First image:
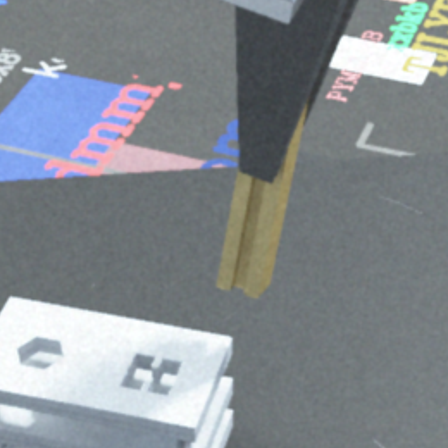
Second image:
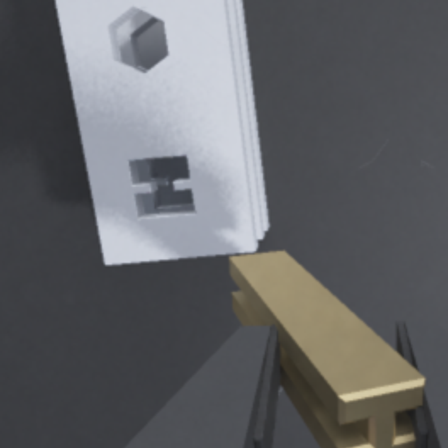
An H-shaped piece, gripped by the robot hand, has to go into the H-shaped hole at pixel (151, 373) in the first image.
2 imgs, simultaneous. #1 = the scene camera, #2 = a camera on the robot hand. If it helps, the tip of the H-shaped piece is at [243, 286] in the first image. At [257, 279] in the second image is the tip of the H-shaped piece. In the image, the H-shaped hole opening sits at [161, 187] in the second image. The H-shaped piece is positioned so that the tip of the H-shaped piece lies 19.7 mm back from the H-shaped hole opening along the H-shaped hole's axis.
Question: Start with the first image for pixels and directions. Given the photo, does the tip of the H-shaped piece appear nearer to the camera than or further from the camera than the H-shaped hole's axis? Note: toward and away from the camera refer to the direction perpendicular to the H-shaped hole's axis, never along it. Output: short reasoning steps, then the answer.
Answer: The first image: tip at [243, 286], H-shaped hole at [151, 373]
The second image: tip at [257, 279], H-shaped hole at [161, 187]
Let g be the gap along the axis, d the offset away from the first image's camera, and s the offset to the right in the first image
s ≈ 29.5 mm
In the first image it looks 24.8 mm out along the axis: 0.72 g + 0.69 d - 0.03 s = 24.8
In the second image it looks -11.1 mm out along the axis: 0.27 g - 0.96 d - 0.01 s = -11.1
Solving: g = 19.6 mm, d = 16.8 mm
Answer: Further

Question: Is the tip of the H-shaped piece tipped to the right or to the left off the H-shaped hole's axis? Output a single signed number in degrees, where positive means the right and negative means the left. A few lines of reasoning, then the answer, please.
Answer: Tip at [243, 286]
30 mm back along its center line: [261, 194]
If it were straight, that would be at [242, 207]
The difference has a component of 20.2 px to the right
At about 3.37 px/mm, that's 20.2 / 3.37 = 6.0 mm
Its rear end leans asin(6.0 / 30) = 12° that way, so its tip points to the left
Answer: -12

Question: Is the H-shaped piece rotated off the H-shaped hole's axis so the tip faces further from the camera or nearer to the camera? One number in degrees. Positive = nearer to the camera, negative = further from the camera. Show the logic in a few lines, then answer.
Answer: If it were straight, the H-shaped piece would be seen about 50° from end-on
It's seen about 68° from end-on
Its rear end leans 68 - 50 = 18° further from the camera, so its tip points nearer to the camera
Answer: 18
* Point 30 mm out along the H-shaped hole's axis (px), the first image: [146, 300]
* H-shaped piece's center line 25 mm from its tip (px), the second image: [287, 314]
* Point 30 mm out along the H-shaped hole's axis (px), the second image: [127, 202]
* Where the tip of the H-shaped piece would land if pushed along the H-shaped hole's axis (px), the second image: [265, 261]
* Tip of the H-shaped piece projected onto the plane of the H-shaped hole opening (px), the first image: [243, 334]

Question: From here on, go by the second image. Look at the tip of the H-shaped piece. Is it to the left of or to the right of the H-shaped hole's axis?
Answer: Right

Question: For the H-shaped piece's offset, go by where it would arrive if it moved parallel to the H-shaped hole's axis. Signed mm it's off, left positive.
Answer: -27.0 mm
